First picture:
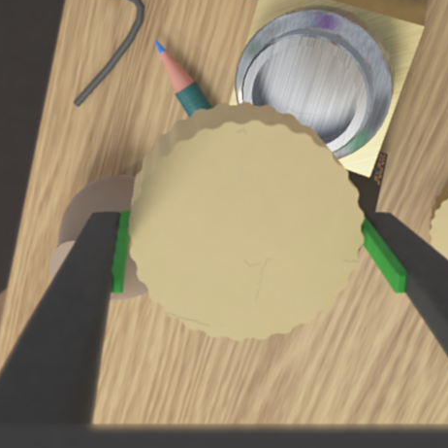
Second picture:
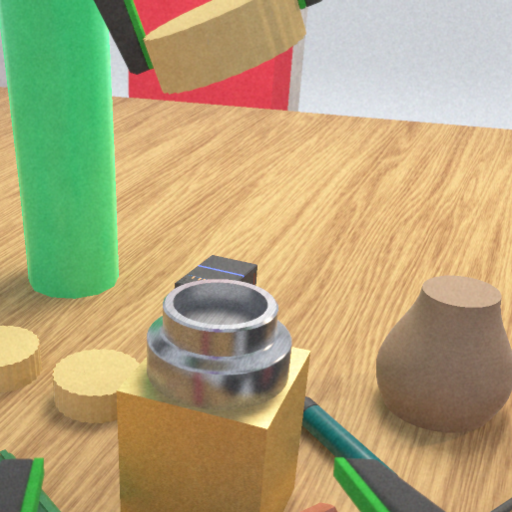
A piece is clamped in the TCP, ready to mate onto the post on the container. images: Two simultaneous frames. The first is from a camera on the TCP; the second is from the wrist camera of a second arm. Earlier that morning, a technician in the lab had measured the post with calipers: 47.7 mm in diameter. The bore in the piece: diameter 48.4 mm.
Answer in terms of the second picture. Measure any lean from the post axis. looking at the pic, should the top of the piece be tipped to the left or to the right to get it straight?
right
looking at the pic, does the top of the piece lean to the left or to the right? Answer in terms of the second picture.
left
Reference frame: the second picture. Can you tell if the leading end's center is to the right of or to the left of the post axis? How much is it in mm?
0.3 mm right
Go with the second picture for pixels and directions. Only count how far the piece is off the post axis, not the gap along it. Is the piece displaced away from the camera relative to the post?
Yes
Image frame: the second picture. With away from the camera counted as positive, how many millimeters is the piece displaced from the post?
5.2 mm
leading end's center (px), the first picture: [237, 204]
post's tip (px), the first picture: [303, 98]
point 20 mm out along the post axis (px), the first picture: [292, 111]
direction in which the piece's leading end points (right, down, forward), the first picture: [0.00, -0.24, 0.97]
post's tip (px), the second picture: [220, 302]
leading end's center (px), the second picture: [232, 61]
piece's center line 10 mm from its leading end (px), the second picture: [223, 33]
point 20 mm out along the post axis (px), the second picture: [222, 258]
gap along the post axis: 93.7 mm
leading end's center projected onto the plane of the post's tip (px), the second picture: [220, 296]
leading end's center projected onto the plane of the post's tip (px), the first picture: [302, 111]
